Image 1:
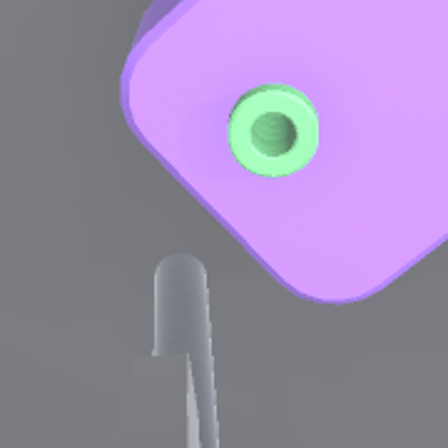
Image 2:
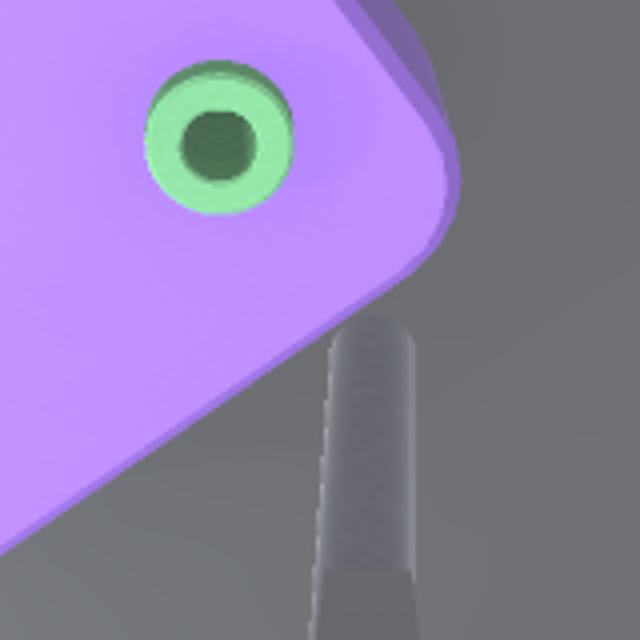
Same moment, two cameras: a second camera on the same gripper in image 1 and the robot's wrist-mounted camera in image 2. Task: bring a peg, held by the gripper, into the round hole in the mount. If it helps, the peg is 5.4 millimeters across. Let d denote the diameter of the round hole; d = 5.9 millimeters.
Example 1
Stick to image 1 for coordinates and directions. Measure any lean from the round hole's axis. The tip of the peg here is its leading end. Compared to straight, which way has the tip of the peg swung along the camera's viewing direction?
Away from the camera

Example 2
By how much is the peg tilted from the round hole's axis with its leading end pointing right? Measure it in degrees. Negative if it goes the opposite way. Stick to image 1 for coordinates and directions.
-5

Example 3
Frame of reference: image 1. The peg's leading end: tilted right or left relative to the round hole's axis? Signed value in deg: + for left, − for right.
5

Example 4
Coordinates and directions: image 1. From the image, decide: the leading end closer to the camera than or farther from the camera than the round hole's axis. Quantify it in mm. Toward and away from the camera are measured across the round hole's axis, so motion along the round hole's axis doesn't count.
Farther, 2.4 mm
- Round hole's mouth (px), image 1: (272, 136)
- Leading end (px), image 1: (180, 277)
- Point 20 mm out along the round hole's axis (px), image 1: (270, 194)
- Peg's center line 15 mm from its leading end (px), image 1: (182, 336)
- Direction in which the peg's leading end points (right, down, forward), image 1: [-0.01, -0.39, 0.92]
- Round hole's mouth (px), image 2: (220, 146)
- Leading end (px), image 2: (372, 352)
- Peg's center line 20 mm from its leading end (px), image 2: (366, 521)
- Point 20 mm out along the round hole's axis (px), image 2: (224, 245)
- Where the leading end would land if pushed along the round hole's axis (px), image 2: (336, 138)
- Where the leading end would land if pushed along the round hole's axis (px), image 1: (202, 146)
